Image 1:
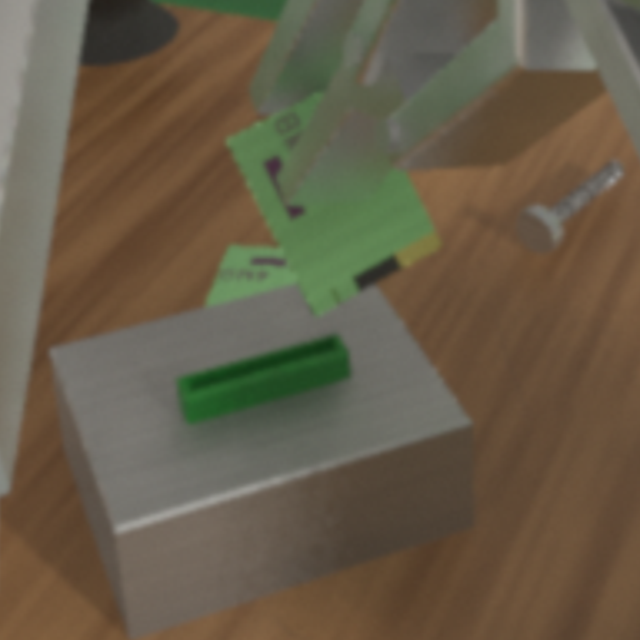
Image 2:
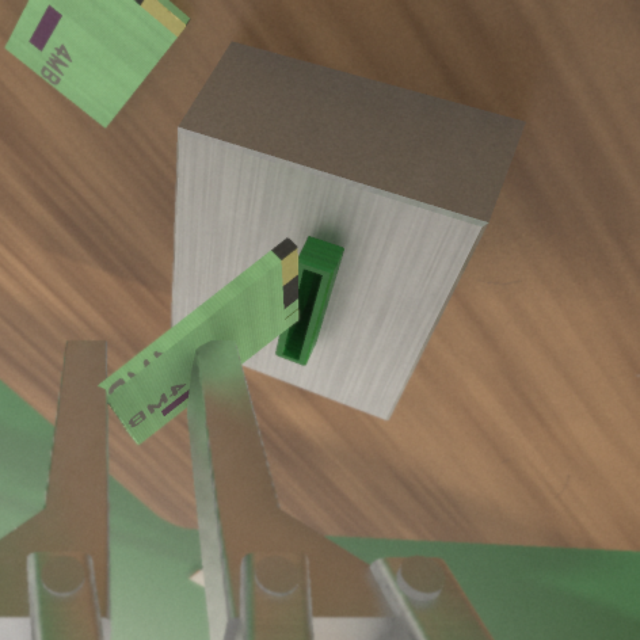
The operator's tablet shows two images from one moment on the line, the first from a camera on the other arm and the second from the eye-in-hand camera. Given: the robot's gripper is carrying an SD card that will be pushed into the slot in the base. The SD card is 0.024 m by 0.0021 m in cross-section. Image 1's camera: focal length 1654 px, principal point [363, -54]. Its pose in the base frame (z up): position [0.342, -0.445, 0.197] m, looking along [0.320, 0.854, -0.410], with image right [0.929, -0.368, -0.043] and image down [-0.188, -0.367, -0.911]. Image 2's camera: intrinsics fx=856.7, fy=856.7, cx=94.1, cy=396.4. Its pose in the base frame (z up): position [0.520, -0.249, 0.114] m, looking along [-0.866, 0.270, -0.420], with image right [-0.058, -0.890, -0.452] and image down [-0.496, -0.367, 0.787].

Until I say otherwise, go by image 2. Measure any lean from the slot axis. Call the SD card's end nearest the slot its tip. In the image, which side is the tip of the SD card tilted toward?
Right
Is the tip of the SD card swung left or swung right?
It's swung right.
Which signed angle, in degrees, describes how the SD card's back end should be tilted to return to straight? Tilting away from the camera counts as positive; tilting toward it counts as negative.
-20°
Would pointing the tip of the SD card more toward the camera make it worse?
Yes
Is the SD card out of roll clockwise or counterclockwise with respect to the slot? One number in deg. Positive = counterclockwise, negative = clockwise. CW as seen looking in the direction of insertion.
0
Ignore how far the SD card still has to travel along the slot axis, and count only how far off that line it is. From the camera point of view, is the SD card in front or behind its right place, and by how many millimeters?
In front, 20.5 mm
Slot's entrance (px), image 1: [263, 363]
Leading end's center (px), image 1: [378, 280]
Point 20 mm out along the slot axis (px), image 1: [254, 260]
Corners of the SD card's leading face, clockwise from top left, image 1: [313, 315], [439, 245], [443, 246], [315, 317]
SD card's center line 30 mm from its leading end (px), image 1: [297, 117]
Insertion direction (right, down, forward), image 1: [0.04, 0.91, 0.41]
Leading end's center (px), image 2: [294, 281]
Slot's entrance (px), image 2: [301, 318]
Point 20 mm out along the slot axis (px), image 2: [256, 412]
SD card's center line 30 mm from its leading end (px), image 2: [130, 410]
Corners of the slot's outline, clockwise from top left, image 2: [303, 268], [322, 275], [298, 360], [282, 354]
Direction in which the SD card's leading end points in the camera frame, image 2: [0.79, -0.62, 0.01]
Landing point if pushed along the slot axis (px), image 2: [316, 235]
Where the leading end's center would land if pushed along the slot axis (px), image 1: [380, 327]
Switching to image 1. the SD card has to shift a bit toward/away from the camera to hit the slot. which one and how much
toward, 7.2 mm
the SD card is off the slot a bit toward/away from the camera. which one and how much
away, 7.2 mm
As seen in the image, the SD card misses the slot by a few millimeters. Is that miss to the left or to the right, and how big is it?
To the right, 19.5 mm
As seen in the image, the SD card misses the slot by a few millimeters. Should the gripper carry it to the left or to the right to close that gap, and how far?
To the left, 19.5 mm
